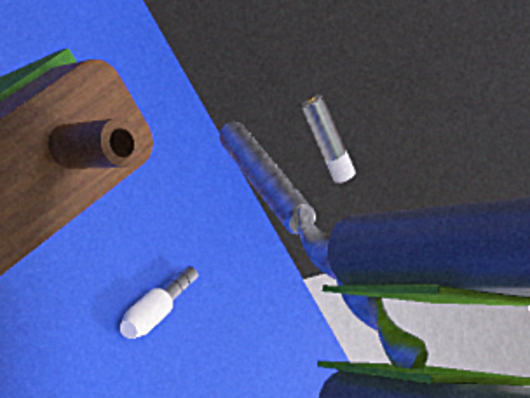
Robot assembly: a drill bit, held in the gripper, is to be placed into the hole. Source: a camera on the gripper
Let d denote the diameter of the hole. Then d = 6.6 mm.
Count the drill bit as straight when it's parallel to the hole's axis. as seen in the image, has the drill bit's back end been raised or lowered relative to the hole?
it's been lowered.
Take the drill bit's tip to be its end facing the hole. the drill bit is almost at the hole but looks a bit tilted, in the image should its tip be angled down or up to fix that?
its tip should be angled down.
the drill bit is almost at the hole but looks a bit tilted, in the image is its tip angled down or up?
its tip is angled up.
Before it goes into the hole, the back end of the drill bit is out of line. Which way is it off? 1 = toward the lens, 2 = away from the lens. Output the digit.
1
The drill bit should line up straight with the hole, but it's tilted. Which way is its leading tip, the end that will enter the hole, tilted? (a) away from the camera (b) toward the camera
a
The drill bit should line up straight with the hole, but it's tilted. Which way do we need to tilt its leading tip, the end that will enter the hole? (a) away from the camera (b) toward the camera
b
